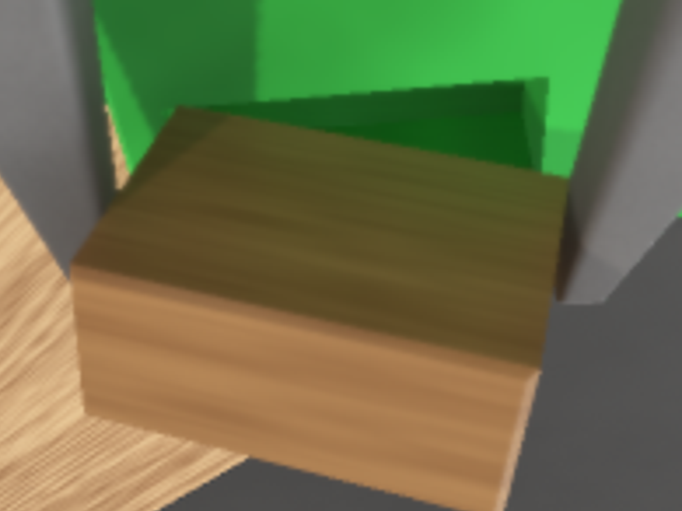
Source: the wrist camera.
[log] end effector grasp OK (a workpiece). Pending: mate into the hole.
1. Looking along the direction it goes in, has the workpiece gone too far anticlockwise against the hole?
No
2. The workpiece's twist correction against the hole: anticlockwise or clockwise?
The twist correction is anticlockwise.
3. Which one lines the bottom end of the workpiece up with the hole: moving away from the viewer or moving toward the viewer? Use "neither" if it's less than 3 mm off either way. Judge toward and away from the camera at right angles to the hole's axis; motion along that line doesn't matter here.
neither
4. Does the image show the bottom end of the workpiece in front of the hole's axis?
Yes
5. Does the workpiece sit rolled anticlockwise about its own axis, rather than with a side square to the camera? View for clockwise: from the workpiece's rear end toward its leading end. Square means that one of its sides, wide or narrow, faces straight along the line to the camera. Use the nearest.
Yes
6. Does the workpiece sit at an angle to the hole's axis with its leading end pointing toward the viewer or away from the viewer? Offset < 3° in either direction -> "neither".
Away
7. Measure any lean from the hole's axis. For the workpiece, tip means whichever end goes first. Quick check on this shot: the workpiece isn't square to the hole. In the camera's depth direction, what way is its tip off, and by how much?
Away from the camera, 13°
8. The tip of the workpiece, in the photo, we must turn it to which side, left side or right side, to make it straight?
left
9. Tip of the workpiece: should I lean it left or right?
Left.
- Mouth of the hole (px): x=357, y=157
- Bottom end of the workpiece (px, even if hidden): x=359, y=209
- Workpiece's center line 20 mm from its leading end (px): x=317, y=317
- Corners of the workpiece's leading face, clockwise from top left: x=187, y=108, x=560, y=178, x=529, y=309, x=189, y=236
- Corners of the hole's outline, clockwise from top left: x=162, y=109, x=549, y=76, x=539, y=201, x=193, y=226
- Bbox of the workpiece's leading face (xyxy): [187, 108, 560, 309]
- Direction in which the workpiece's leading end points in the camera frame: [0.30, -0.59, 0.75]
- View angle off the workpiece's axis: 37°
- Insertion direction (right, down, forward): [0.03, -0.77, 0.64]
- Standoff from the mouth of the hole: 10 mm
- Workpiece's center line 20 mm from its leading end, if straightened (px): x=366, y=348
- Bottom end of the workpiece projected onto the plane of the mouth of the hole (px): x=357, y=151
